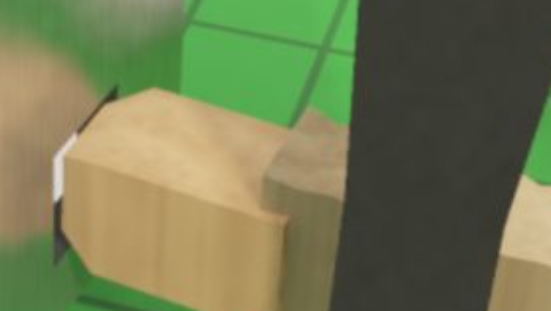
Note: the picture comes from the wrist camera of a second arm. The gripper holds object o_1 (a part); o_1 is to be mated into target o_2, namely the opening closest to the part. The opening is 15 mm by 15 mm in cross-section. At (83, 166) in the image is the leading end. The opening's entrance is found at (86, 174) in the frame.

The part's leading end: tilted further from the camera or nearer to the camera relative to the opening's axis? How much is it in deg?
0°
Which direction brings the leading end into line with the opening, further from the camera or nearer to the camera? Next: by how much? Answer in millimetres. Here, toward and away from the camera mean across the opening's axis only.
2.0 mm further
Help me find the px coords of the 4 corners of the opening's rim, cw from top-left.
(118, 81), (114, 190), (53, 269), (54, 157)
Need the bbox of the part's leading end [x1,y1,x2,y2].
[61, 105, 104, 229]
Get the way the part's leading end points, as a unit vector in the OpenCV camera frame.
[-0.90, -0.25, 0.37]
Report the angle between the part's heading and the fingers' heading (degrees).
89
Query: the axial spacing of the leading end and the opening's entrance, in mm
0.2
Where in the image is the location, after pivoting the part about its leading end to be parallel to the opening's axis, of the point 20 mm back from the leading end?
(257, 223)
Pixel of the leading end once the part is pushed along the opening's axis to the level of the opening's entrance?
(82, 166)
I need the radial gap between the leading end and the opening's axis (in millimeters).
2.1
